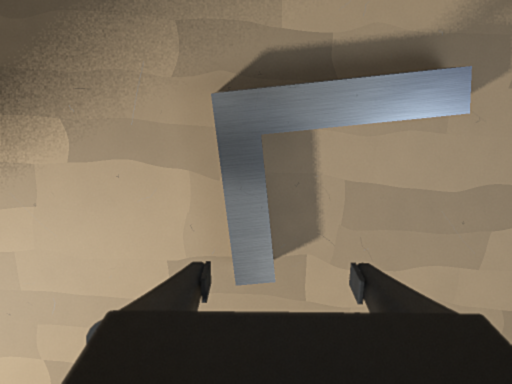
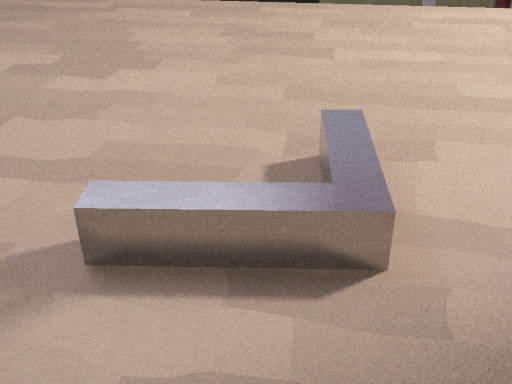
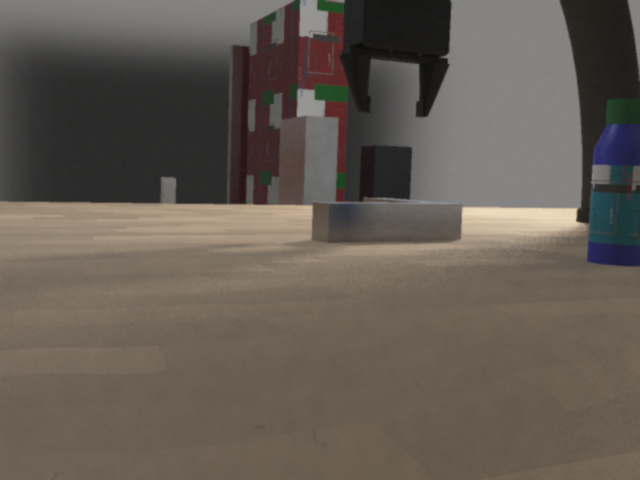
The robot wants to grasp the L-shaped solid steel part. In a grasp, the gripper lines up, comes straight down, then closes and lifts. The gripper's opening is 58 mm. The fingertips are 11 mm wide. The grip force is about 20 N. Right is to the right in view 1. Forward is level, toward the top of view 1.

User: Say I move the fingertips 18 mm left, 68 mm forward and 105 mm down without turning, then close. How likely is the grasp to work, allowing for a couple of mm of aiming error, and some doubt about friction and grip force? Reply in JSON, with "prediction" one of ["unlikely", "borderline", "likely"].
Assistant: {"prediction": "unlikely"}

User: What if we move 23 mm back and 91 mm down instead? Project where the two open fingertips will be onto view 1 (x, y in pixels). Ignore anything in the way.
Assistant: (228, 239) and (316, 240)

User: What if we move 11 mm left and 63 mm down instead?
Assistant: (204, 220) and (306, 221)
